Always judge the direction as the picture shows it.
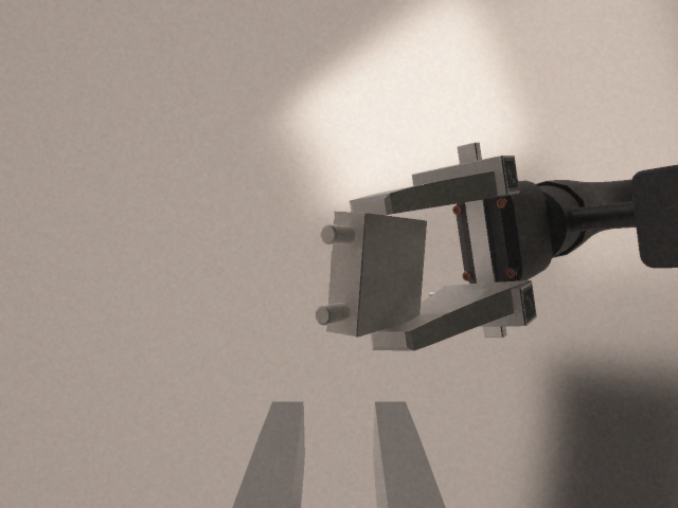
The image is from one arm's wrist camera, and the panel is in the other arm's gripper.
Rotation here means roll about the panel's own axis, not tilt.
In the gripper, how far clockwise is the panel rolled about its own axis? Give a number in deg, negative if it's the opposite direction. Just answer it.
+11
